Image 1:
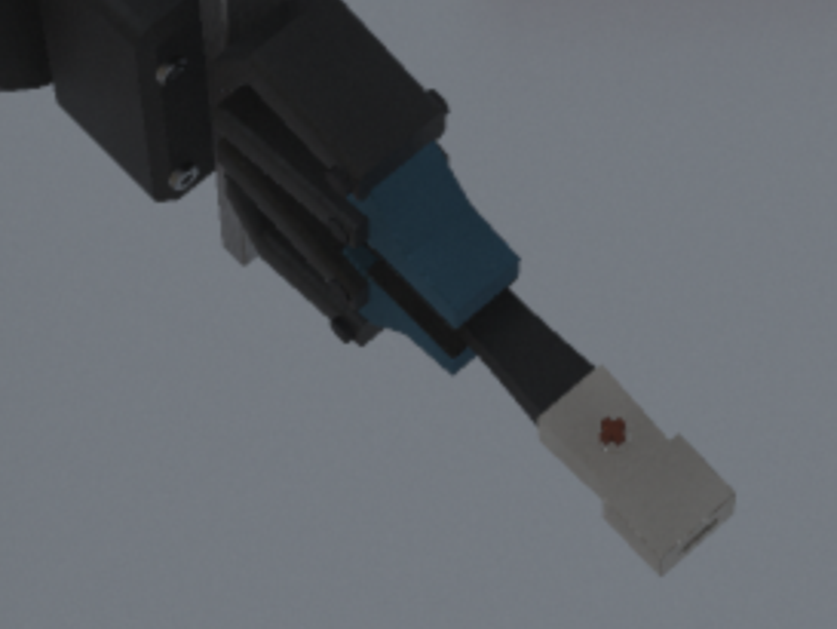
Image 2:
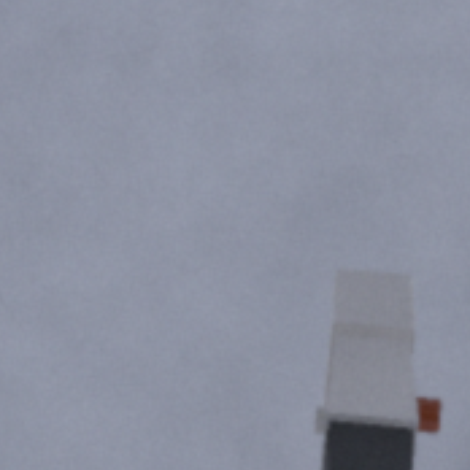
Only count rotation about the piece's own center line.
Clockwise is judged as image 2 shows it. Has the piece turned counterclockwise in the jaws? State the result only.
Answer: No
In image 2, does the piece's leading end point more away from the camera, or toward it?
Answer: Away
